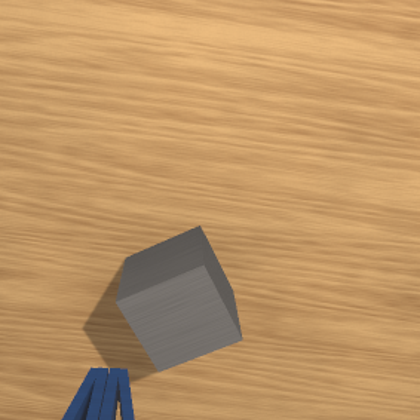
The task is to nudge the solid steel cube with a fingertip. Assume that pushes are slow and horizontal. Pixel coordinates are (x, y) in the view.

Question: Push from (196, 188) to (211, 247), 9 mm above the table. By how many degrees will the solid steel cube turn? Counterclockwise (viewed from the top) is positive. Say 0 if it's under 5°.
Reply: -11
